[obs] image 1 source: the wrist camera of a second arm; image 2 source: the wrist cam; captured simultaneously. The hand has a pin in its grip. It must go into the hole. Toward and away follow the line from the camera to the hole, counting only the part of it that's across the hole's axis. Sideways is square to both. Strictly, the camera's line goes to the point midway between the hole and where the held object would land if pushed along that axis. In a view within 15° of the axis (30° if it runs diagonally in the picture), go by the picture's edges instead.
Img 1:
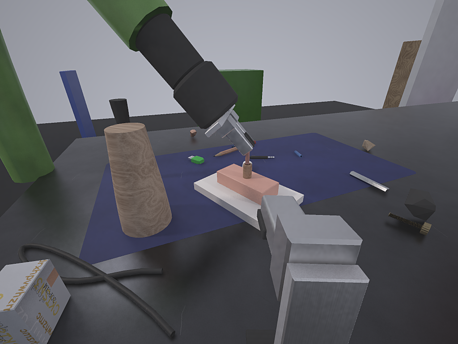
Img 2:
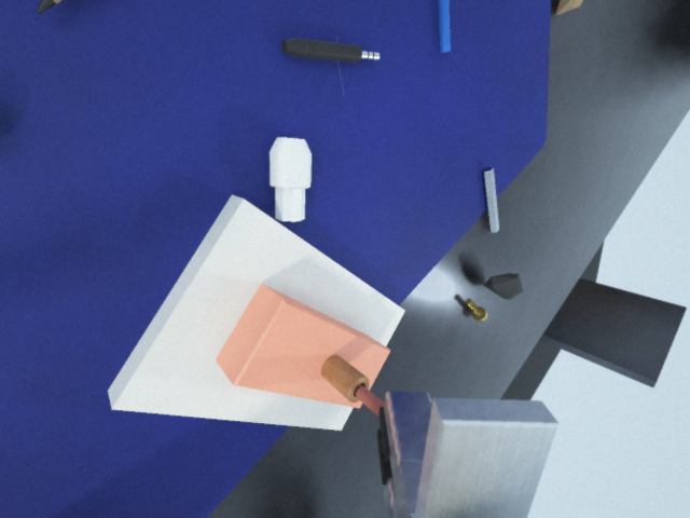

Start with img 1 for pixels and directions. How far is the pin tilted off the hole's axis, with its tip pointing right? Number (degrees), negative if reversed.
0
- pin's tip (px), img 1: (247, 164)
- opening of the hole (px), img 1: (247, 164)
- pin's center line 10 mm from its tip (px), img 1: (247, 157)
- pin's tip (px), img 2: (359, 390)
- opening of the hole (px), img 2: (359, 390)
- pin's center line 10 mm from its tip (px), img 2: (375, 404)
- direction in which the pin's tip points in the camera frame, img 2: [-0.65, -0.28, 0.71]
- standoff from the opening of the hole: 0.1 mm
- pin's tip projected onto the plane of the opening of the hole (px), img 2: (358, 390)
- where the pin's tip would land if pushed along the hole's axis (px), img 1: (247, 164)
